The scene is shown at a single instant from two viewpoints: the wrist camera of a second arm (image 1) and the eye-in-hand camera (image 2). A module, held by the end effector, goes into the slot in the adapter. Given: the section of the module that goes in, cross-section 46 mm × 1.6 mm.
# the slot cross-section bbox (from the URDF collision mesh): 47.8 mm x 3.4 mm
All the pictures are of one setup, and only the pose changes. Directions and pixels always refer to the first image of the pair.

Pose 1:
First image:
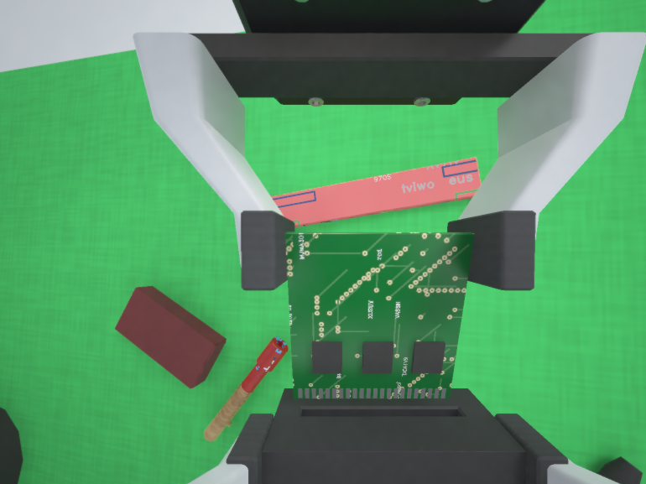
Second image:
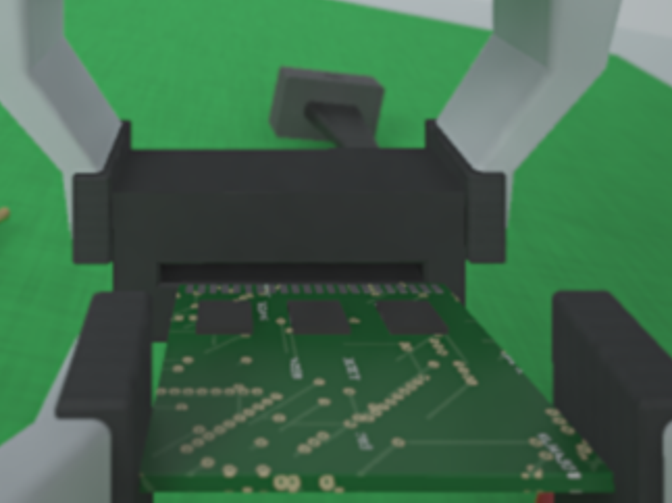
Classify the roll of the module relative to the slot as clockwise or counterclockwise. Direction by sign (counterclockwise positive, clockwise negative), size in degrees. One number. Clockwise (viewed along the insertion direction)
0.0
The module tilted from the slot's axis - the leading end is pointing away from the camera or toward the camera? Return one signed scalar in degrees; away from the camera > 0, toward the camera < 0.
13.8
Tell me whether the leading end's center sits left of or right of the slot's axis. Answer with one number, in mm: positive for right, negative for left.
-2.8
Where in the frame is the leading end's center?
[371, 397]
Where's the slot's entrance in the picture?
[380, 411]
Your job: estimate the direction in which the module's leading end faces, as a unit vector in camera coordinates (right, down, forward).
[0.00, 0.96, 0.27]

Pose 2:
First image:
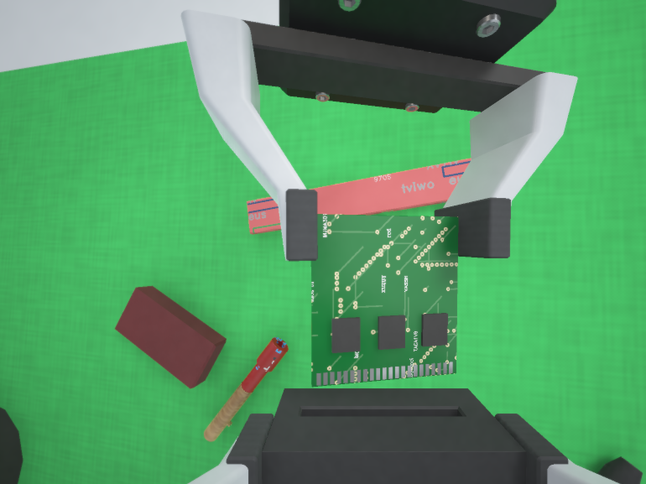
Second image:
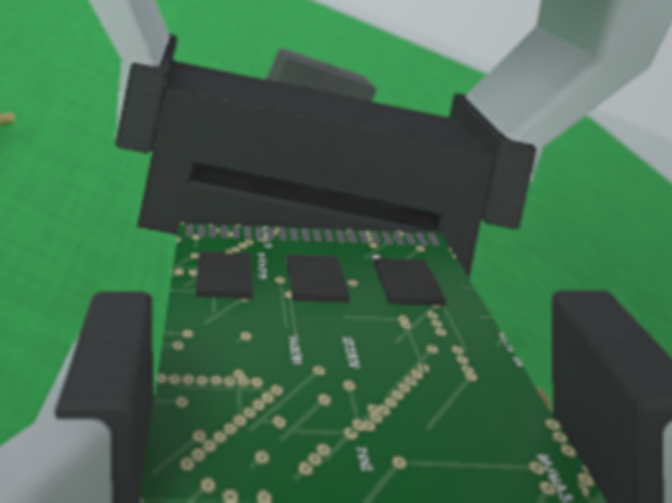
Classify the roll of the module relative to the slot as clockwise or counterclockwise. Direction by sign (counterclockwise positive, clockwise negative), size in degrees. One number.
9.5
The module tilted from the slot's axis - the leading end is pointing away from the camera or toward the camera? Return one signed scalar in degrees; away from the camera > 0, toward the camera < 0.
0.0
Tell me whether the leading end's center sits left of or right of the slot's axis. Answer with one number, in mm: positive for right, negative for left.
1.7
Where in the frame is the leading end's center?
[386, 378]
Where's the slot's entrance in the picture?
[380, 411]
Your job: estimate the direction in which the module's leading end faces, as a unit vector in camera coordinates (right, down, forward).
[0.00, 1.00, 0.03]
